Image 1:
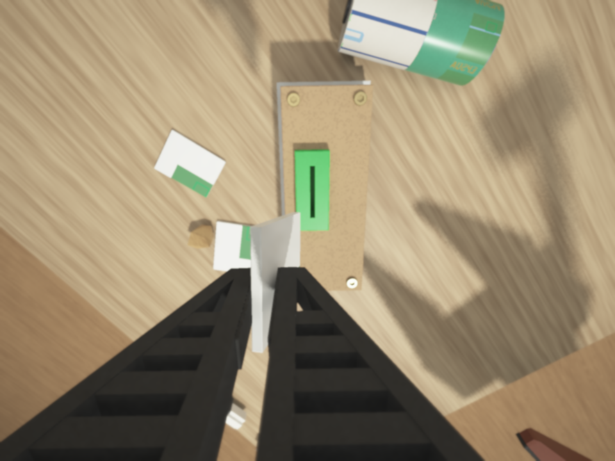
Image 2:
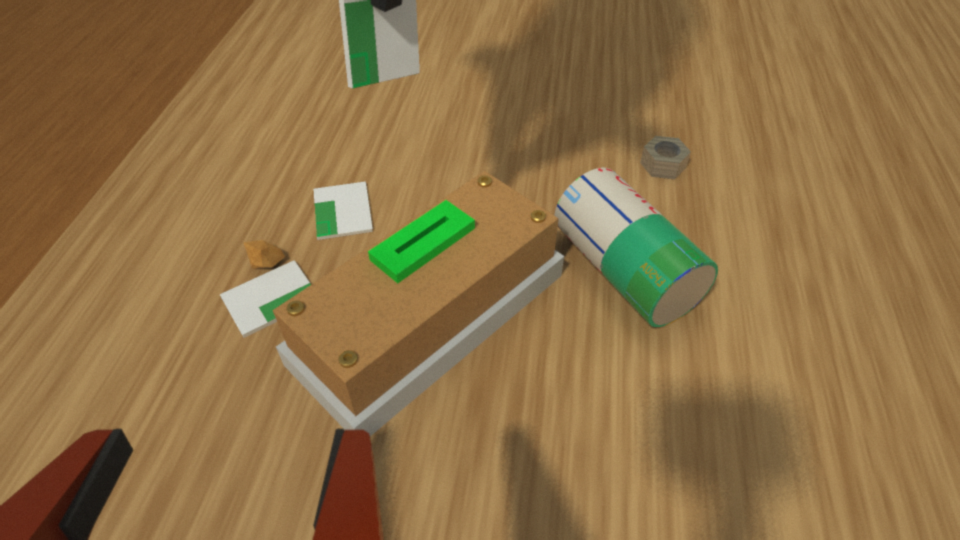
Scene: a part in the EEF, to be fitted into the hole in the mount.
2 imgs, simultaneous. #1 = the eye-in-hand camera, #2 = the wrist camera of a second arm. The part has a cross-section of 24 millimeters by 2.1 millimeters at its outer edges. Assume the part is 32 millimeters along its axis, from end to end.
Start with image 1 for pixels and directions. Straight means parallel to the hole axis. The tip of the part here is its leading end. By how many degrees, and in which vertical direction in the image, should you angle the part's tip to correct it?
12° up
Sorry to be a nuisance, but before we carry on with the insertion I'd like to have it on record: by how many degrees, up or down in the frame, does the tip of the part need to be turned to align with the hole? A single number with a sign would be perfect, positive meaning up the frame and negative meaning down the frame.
+12°
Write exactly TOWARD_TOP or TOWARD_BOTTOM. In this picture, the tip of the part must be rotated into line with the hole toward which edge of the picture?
TOWARD_TOP
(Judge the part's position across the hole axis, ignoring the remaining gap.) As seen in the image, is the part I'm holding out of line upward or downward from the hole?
downward
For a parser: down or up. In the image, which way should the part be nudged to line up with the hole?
up
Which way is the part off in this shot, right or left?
It's off to the left.
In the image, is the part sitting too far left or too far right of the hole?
Left
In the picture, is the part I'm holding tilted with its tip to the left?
No
